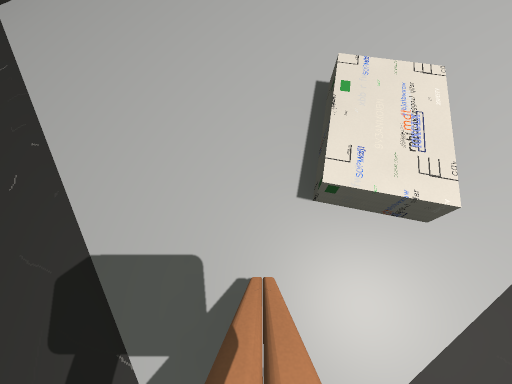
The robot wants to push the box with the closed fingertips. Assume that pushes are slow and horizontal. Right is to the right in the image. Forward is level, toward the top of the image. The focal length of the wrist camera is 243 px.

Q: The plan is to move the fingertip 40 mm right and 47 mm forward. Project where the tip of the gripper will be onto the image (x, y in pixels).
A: (351, 169)

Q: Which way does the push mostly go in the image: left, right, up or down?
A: up

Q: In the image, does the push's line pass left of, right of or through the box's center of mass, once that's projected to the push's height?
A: Through it

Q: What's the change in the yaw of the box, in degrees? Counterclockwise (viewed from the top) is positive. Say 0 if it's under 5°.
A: 0

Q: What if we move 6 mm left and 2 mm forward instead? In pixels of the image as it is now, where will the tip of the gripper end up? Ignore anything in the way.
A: (245, 276)

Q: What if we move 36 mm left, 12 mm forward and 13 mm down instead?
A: (180, 254)
